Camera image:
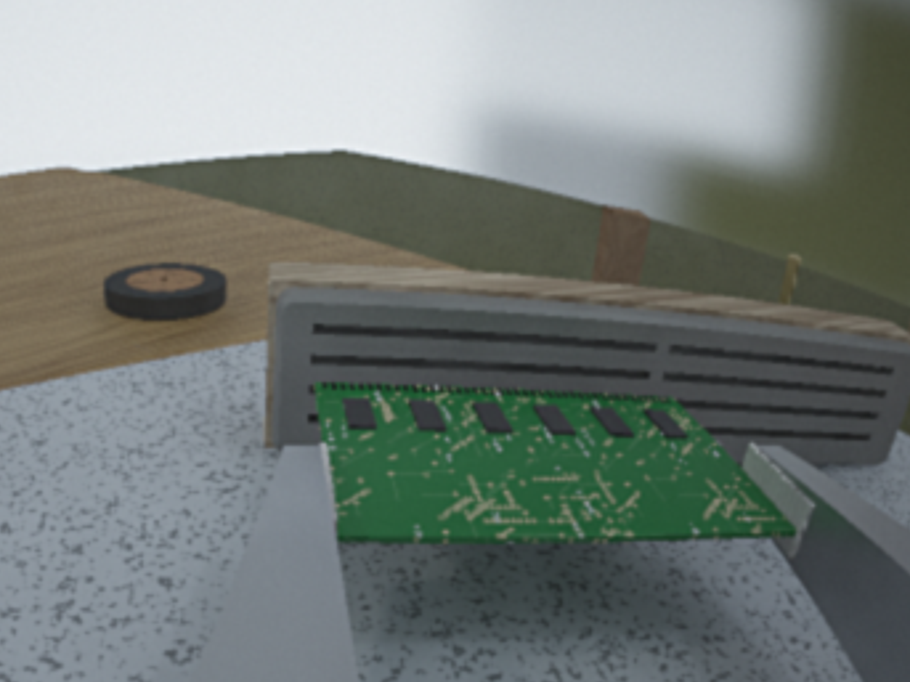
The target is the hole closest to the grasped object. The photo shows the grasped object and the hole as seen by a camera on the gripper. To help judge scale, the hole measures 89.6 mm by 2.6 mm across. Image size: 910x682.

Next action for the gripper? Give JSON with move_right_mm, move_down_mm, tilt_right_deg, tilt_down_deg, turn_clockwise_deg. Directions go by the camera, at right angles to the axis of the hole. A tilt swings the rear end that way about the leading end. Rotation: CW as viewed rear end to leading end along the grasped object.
{"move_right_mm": 0.4, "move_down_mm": 0.0, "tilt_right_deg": 0, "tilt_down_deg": 0, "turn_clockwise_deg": 0}

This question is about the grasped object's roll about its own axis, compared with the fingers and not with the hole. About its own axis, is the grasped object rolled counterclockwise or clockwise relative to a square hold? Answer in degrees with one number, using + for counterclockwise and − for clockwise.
-2

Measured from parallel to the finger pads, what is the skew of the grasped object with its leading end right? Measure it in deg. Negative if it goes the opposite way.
0
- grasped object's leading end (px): [507, 391]
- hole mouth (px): [492, 366]
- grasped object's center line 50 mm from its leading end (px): [583, 514]
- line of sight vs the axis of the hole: 28 degrees
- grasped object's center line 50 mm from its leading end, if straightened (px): [584, 513]
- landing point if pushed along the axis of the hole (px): [490, 366]
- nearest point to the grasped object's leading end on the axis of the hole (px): [508, 391]
